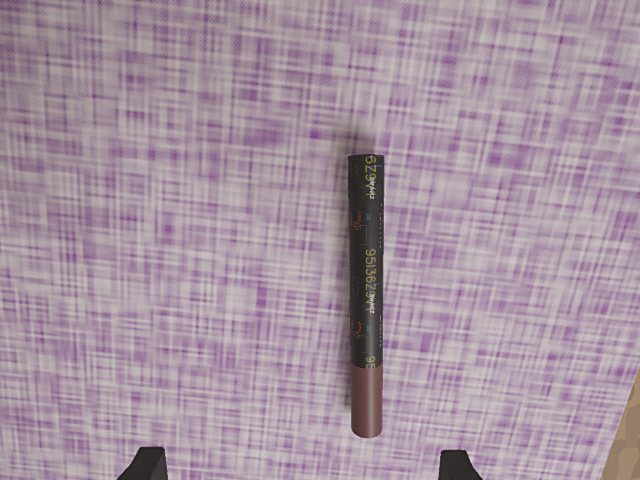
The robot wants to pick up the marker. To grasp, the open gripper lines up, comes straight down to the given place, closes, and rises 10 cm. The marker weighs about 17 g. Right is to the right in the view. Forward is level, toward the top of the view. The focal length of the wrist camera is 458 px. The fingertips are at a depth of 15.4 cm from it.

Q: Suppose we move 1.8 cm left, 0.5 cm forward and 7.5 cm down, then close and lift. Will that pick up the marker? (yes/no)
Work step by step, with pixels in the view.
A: Open fingertips: [181, 344] and [366, 345]
Their height above the table: 0.9 cm
Way in: a finger hits the marker at [368, 368].
Answer: no
